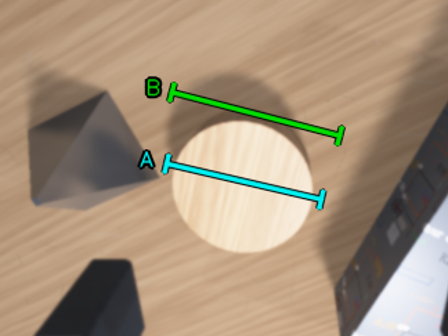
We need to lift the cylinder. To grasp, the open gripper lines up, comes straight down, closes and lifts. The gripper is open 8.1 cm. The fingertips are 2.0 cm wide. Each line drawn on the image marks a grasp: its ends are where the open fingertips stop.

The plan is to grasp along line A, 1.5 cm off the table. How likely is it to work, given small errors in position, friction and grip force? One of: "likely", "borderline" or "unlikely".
likely
